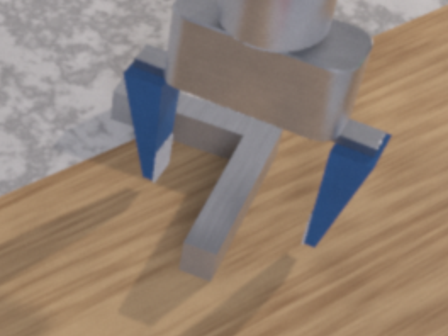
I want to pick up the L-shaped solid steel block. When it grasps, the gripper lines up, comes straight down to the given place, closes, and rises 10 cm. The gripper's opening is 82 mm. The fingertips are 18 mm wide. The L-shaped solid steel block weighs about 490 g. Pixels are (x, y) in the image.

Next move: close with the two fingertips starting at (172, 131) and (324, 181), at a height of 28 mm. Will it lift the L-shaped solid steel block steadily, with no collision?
No.
